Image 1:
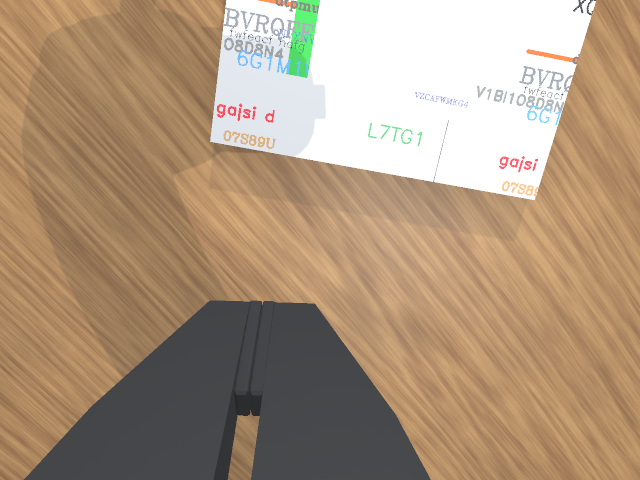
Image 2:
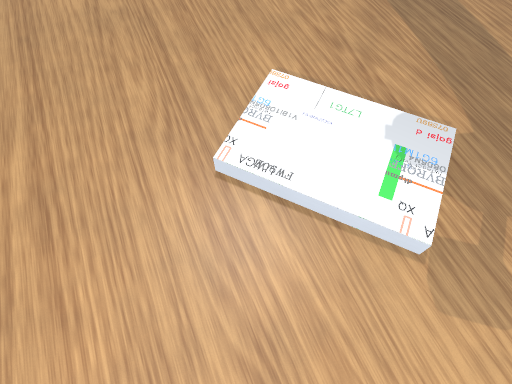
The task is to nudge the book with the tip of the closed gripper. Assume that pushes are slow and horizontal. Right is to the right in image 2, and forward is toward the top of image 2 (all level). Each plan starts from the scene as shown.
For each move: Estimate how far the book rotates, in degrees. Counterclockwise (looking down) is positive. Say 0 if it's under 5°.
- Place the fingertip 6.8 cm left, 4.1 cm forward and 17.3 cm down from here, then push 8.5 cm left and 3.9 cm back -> 24
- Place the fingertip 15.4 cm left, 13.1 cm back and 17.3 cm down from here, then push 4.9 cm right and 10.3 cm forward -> -27
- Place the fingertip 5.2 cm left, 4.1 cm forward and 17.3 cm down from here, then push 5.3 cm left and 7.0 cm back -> 27
